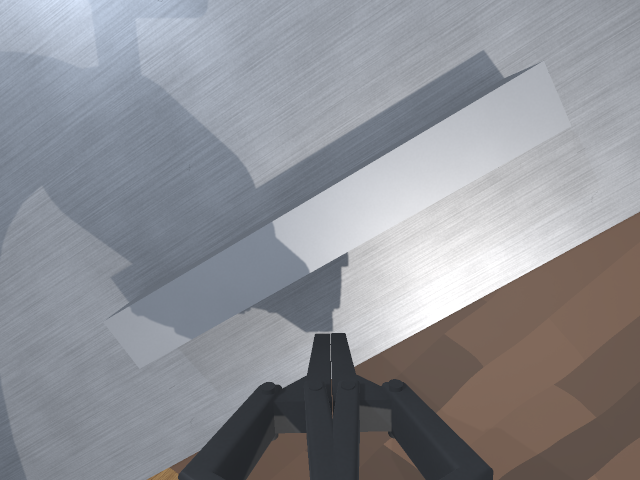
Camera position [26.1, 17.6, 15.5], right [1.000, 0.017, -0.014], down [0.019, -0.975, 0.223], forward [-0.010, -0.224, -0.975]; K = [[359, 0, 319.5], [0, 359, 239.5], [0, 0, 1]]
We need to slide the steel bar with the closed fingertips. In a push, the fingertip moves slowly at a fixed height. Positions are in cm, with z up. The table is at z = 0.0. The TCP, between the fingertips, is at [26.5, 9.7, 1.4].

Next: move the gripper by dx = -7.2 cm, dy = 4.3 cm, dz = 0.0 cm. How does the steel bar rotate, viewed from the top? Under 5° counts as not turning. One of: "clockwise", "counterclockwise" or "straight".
clockwise
